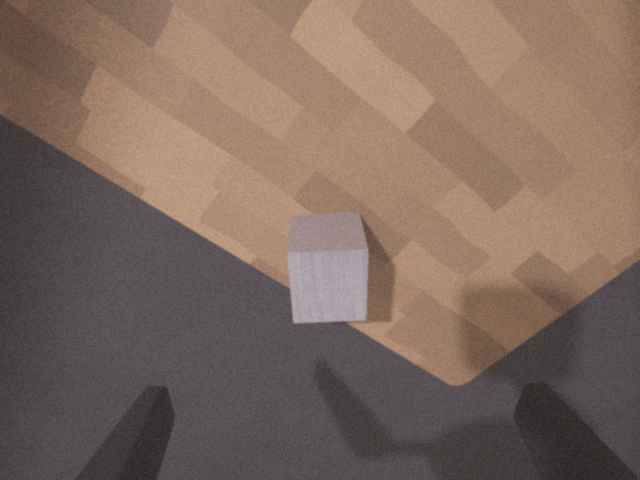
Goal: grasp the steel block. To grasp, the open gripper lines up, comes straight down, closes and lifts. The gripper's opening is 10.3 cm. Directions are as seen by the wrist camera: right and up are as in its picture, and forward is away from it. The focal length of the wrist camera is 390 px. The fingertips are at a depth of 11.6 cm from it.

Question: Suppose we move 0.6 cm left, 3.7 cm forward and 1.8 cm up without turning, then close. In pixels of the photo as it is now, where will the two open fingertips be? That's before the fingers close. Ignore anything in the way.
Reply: (191, 316) and (455, 315)

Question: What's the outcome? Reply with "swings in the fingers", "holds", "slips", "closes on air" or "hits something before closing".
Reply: closes on air

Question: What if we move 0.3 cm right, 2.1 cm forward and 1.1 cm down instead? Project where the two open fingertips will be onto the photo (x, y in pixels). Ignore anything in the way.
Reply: (203, 407) and (496, 404)

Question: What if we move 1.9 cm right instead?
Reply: (235, 401) and (581, 399)
